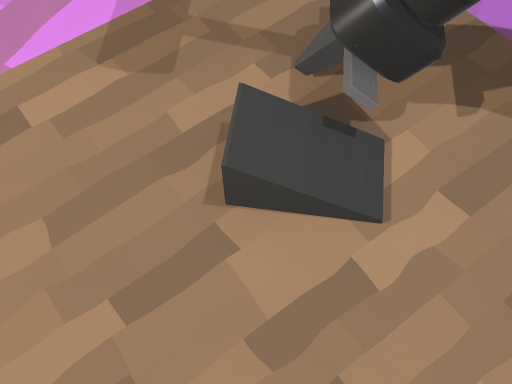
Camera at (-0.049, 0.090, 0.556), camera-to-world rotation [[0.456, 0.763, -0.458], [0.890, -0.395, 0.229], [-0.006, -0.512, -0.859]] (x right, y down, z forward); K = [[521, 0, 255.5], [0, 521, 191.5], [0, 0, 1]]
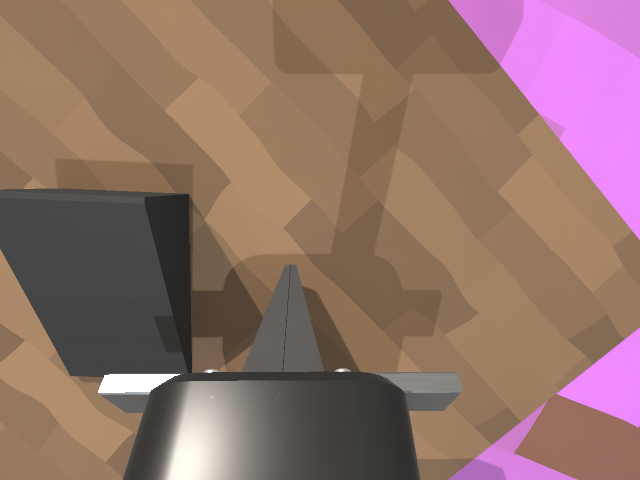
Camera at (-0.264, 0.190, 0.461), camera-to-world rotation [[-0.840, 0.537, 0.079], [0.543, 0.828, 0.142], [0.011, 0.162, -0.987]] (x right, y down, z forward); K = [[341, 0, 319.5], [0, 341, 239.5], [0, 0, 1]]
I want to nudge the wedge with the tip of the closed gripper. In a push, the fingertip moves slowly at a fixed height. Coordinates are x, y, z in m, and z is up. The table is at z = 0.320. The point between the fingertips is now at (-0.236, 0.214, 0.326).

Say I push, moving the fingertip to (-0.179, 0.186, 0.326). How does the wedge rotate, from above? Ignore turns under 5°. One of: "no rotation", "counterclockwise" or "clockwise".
clockwise

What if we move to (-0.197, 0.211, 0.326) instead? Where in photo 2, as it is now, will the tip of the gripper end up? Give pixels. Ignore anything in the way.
(208, 315)

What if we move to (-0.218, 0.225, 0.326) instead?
(271, 317)
